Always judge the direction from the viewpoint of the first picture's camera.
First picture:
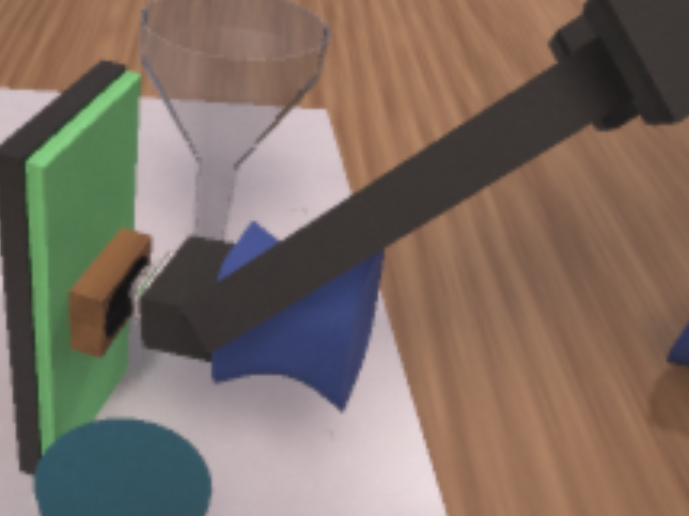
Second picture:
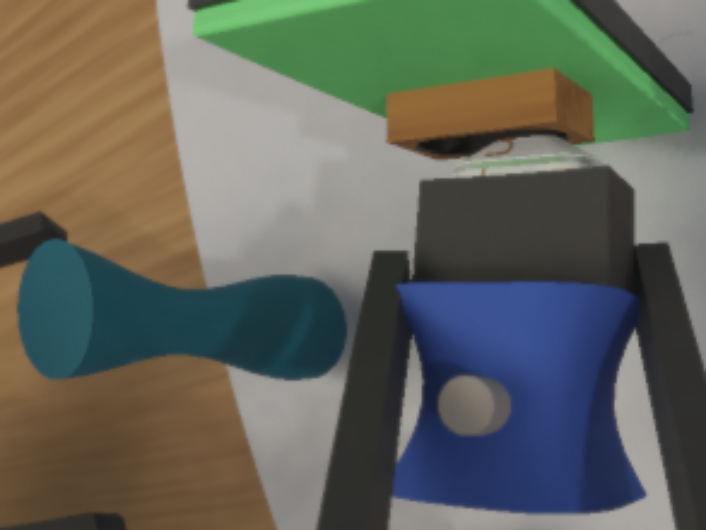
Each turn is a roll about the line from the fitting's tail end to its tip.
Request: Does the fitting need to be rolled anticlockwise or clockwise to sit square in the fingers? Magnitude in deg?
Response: Clockwise, 22°
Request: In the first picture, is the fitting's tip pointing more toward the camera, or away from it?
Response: Away
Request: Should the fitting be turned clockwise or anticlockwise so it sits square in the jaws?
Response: Clockwise
